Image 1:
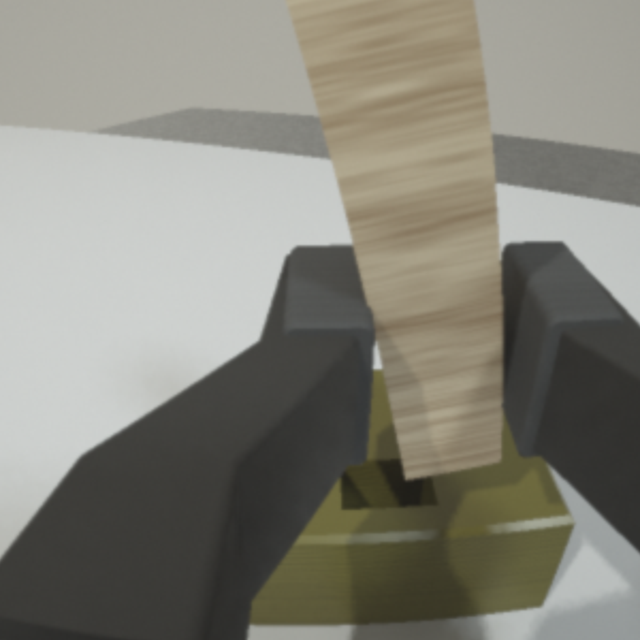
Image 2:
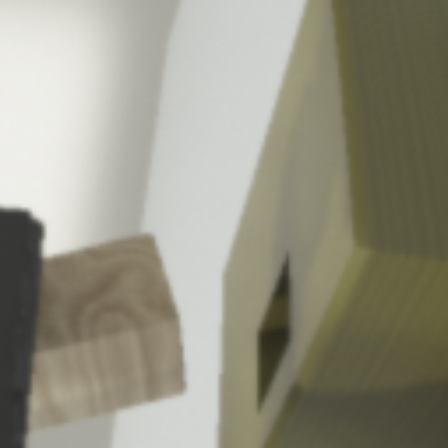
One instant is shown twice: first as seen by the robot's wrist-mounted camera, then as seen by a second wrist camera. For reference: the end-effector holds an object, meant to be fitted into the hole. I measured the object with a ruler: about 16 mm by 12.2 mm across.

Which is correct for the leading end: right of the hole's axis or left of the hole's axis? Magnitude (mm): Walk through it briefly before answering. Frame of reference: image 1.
Leading end at (448, 442), hole at (386, 482)
Gap along the axis ≈ 14.2 mm
Pushed straight in, it lands at (438, 501)
Its miss has a component of 54.0 px right
Scale that way ≈ 5.29 px/mm
Offset = 54.0 / 5.29 = 10.2 mm
=> 10.2 mm right
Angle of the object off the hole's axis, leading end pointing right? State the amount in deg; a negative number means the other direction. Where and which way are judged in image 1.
8
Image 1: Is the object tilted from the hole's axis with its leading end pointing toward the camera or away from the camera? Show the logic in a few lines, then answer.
If it were straight, the object would be seen about 52° from end-on
It's seen about 32° from end-on
Its rear end leans 52 - 32 = 20° toward the camera, so its leading end points away from the camera
=> away
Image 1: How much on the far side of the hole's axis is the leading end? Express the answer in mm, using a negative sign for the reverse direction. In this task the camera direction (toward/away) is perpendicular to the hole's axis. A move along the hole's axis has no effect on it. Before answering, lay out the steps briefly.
Image 1: leading end at (448, 442), hole at (386, 482)
Image 2: leading end at (171, 314), hole at (273, 334)
Let g be the gap along the axis, d the offset away from image 1's camera, and s the offset to the right in image 1
s ≈ 10.2 mm
In image 1 it looks 7.5 mm out along the axis: 0.74 g + 0.67 d - 0.04 s = 7.5
In image 2 it looks -0.7 mm across the axis (down is positive): -0.92 d - 0.4 s = -0.7
Solving: g = 14.0 mm, d = -3.7 mm
=> -3.7
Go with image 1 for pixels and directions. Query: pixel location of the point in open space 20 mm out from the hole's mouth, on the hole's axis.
(394, 398)
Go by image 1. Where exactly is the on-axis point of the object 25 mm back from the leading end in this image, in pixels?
(438, 349)
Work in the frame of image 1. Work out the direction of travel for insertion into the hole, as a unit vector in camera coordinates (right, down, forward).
[0.06, 0.94, 0.34]
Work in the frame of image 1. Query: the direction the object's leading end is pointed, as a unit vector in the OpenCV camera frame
[0.30, 0.77, 0.57]
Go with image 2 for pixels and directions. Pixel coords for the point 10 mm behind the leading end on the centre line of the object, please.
(86, 335)
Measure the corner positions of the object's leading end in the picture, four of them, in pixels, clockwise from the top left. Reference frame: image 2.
(155, 237), (179, 317), (186, 387), (163, 312)
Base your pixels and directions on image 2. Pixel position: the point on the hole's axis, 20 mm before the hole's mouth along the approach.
(116, 312)
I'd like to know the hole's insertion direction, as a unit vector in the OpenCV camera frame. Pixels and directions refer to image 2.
[0.99, 0.15, 0.07]
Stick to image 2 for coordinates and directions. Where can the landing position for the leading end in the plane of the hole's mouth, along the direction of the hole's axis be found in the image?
(291, 331)
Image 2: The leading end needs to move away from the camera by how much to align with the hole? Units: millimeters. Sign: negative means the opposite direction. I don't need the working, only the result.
10.8
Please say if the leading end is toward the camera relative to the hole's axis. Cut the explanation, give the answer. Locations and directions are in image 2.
yes
